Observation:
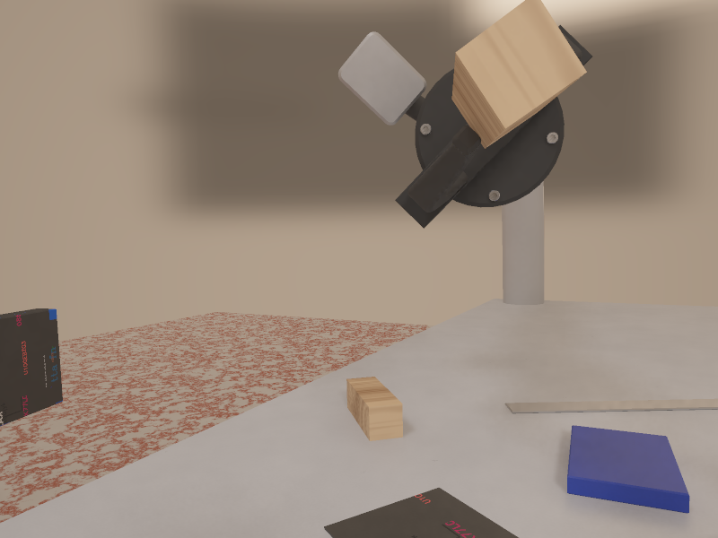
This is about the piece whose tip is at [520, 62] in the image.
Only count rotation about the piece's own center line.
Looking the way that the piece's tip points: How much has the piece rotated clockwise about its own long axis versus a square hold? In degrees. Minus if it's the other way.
-12

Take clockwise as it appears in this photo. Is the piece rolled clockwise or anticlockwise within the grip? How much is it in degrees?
Clockwise, 12°
